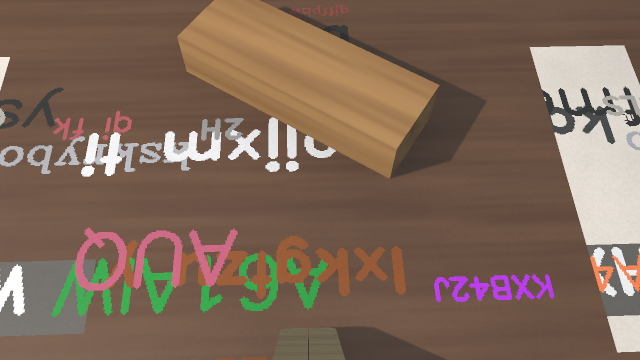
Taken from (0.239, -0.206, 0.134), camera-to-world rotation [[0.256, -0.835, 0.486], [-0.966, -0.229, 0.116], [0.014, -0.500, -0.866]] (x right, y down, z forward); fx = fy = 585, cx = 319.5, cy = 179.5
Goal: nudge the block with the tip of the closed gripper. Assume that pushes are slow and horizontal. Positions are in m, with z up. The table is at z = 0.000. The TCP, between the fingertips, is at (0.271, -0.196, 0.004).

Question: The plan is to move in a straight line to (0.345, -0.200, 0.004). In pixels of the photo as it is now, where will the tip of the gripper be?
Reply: (391, 90)

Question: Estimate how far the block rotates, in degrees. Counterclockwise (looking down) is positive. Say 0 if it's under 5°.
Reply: 33

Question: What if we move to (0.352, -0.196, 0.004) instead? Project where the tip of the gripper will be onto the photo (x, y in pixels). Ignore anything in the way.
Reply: (382, 68)

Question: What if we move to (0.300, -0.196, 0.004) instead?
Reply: (339, 226)

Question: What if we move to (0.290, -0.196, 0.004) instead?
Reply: (329, 261)

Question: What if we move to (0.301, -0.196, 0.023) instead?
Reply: (344, 184)

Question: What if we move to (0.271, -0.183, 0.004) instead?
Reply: (251, 324)
